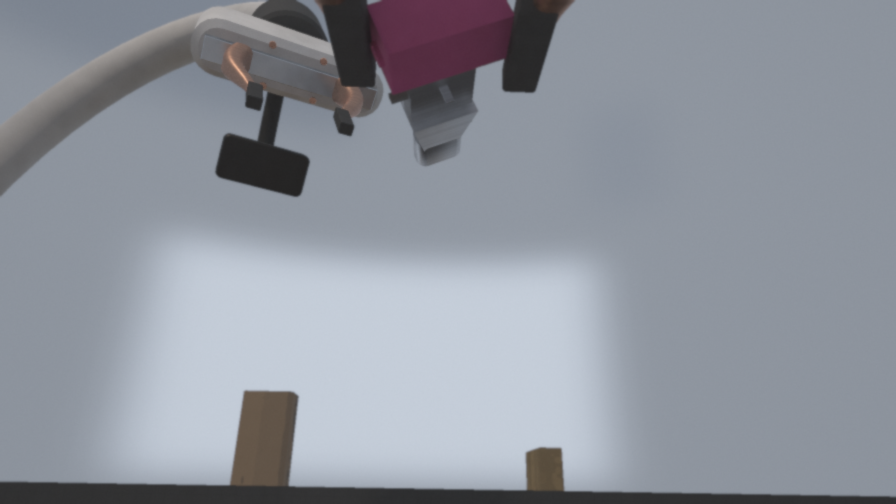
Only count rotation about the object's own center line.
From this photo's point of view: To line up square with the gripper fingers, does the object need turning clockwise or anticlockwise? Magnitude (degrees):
clockwise, 23°
